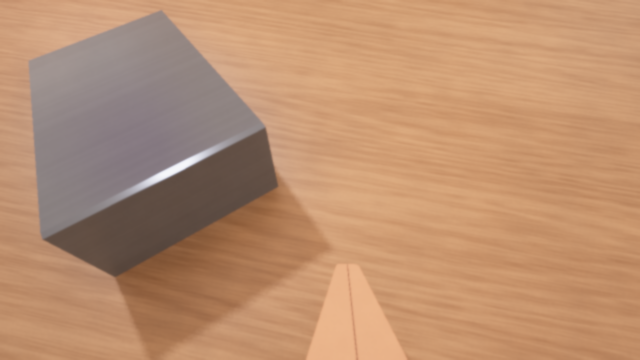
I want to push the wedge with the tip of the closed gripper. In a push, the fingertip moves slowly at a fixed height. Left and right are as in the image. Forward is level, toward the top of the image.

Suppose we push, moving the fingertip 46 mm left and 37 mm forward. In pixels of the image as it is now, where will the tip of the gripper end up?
(189, 147)

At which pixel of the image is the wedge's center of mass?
(145, 128)

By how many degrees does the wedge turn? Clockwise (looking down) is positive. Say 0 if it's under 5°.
0

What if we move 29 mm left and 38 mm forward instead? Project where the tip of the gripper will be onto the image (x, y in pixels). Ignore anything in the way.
(248, 144)
